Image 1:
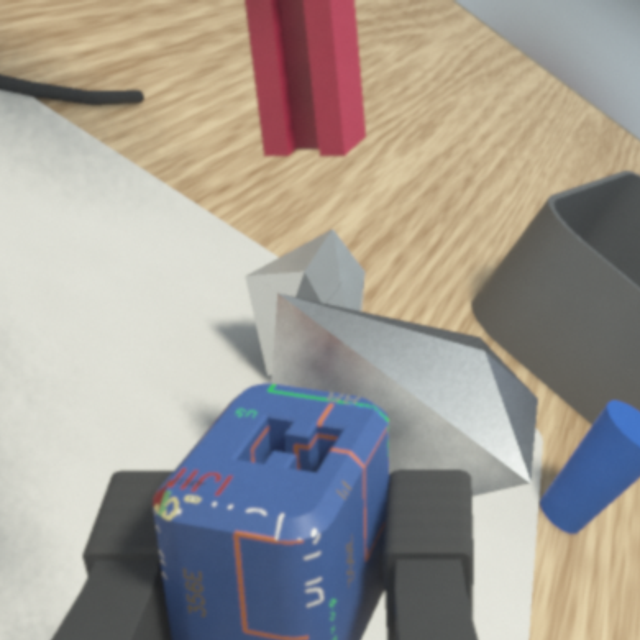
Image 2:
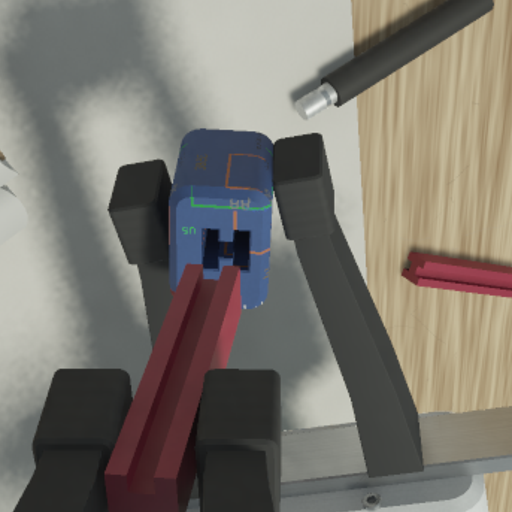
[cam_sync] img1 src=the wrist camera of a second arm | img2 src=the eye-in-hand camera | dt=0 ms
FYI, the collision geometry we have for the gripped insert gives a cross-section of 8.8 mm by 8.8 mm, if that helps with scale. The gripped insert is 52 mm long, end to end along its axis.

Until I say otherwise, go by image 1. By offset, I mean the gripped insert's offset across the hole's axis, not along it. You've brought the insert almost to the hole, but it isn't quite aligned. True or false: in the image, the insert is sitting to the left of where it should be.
False

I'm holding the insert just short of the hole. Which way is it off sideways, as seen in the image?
Right.

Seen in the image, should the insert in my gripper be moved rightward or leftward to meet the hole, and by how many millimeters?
Leftward, 4 mm

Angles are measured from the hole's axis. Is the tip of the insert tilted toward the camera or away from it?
toward

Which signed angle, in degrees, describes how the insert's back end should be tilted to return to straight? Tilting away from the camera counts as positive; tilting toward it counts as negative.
-6°

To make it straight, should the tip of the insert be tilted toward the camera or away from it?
The tip should be tilted 6° away from the camera.

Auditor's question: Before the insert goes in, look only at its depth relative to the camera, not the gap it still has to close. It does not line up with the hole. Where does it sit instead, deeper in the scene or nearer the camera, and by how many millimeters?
Deeper in the scene, 11 mm

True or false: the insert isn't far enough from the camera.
False

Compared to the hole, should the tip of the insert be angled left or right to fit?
Left.
